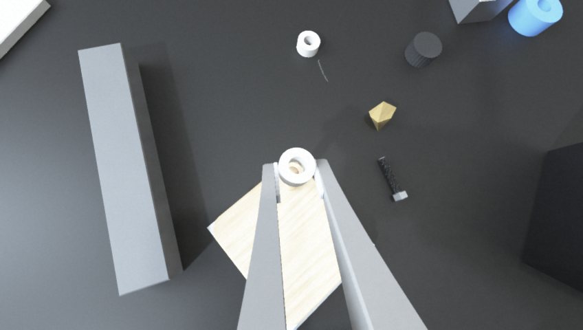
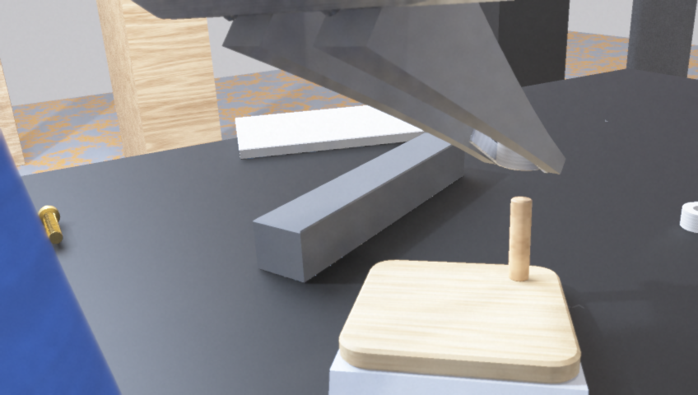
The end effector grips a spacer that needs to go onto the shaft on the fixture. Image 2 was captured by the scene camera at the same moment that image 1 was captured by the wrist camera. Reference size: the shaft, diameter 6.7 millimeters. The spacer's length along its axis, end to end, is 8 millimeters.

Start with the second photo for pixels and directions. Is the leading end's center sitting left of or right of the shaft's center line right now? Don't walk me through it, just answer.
left
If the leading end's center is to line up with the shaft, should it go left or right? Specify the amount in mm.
right, 0.8 mm
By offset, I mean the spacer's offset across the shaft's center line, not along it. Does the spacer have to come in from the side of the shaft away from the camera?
No
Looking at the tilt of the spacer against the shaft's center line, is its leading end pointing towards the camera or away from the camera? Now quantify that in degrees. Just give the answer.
away, 4.9°
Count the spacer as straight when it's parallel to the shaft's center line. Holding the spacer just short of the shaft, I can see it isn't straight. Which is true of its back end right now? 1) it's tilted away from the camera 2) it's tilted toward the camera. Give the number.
2
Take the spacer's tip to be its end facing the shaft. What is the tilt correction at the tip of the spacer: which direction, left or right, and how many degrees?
Right, 3.4°
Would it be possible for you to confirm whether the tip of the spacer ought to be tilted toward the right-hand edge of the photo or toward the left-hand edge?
It ought to be tilted toward the right-hand edge.
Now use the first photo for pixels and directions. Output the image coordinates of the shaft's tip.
(292, 172)
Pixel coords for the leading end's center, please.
(294, 170)
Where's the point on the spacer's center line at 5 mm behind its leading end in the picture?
(296, 167)
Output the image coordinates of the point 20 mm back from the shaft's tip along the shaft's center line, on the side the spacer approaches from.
(293, 159)
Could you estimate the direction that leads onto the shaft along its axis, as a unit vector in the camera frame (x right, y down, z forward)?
[-0.03, 0.31, 0.95]
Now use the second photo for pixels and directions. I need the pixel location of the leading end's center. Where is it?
(520, 163)
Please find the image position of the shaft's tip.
(521, 199)
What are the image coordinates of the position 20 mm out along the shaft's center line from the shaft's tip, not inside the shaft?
(524, 138)
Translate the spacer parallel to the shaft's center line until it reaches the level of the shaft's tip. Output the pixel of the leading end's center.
(518, 200)
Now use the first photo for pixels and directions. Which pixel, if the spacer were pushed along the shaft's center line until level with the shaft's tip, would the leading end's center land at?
(293, 177)
